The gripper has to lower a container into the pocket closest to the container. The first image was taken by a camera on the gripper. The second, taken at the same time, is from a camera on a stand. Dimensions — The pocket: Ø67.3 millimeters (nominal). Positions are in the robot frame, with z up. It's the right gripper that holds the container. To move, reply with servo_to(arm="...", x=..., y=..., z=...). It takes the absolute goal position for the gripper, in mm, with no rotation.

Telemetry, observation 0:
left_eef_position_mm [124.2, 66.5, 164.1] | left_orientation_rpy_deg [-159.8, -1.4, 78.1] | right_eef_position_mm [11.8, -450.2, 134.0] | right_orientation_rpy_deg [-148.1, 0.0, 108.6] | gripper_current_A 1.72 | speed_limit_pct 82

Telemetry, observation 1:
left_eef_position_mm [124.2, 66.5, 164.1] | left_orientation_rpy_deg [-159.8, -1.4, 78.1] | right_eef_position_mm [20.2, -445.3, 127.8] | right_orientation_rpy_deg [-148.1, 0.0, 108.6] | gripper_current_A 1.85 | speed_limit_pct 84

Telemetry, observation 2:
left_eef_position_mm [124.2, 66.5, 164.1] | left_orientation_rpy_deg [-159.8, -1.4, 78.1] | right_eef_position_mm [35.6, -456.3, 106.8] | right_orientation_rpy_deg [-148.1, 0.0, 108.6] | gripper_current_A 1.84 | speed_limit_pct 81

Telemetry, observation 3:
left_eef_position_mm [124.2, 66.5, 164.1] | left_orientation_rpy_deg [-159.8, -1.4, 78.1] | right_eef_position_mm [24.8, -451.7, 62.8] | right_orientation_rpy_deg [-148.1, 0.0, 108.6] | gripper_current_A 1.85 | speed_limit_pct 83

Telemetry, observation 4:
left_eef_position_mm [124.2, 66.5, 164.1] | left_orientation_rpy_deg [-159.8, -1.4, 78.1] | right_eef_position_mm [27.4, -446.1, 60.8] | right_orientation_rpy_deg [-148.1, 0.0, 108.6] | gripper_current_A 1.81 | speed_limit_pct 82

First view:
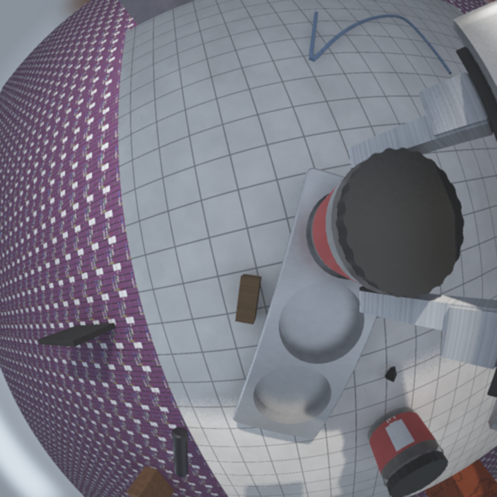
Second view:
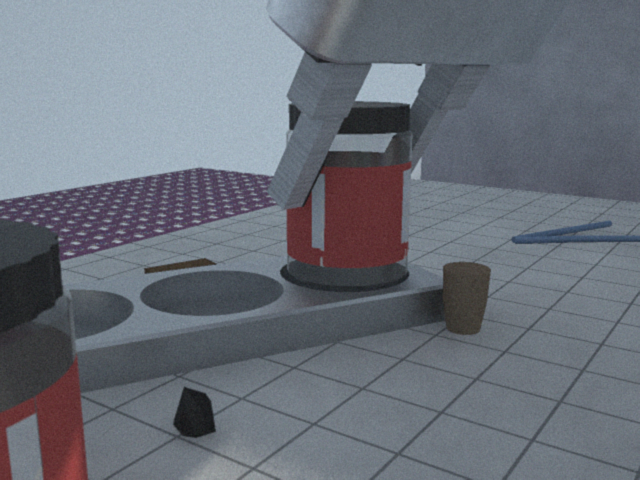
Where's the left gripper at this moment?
[124.2, 66.5, 164.1]
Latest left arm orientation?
[-159.8, -1.4, 78.1]
